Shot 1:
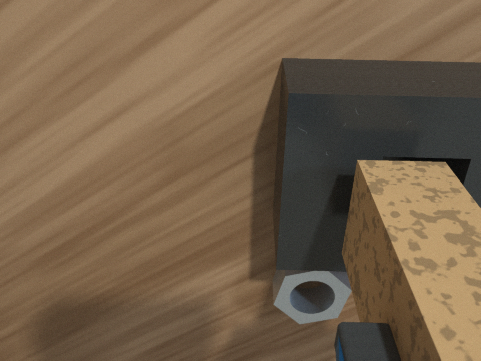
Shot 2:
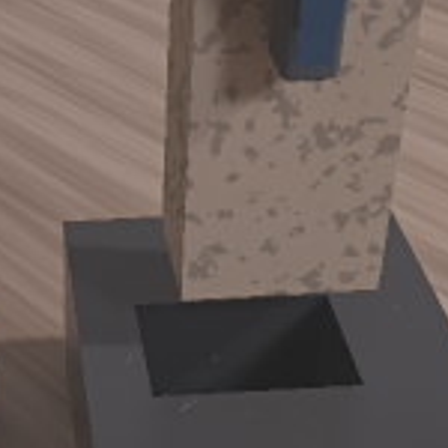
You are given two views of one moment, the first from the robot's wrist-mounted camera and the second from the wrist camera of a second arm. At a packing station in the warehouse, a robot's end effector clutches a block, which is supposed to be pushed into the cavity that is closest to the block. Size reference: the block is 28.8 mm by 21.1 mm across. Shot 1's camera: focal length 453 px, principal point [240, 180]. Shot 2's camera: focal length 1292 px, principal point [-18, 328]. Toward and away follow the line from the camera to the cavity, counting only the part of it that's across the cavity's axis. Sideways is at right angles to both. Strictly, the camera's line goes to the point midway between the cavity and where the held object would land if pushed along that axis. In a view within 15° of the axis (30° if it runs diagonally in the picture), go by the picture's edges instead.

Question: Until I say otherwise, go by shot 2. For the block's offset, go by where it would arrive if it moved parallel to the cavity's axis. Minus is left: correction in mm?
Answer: -2 mm
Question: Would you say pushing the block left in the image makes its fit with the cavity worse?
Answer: No
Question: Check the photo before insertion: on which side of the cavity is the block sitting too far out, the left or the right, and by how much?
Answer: The right, 2 mm
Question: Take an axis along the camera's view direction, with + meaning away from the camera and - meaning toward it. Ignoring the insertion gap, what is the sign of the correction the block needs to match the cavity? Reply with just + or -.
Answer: -
